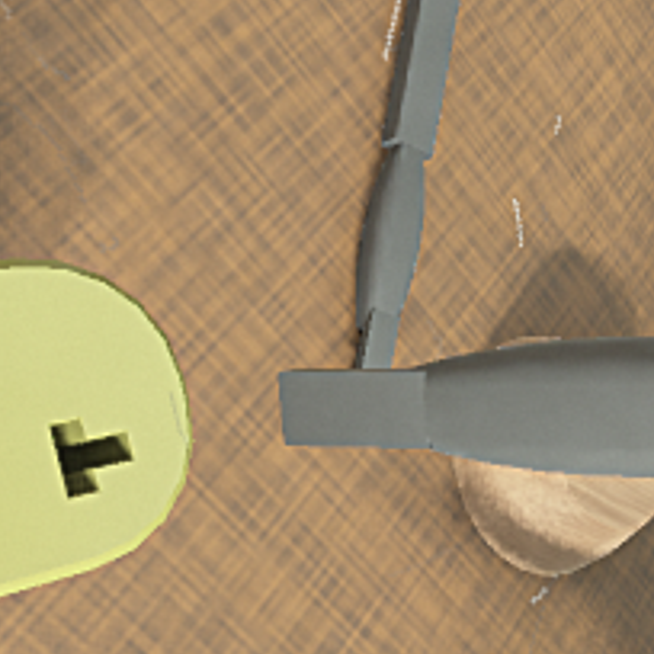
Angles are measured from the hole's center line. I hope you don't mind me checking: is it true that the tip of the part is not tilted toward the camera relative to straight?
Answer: No
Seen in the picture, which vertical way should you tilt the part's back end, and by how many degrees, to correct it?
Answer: Up, 12.1°
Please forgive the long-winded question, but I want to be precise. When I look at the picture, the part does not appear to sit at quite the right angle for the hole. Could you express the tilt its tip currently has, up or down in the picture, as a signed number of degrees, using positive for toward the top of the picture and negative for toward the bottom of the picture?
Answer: +12.1°
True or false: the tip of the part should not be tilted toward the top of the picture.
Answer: True
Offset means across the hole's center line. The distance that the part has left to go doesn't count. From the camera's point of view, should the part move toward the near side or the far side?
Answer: Toward the near side.
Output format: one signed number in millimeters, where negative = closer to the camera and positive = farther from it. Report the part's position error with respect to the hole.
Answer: 4
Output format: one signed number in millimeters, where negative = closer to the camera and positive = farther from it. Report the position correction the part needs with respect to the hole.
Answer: -4
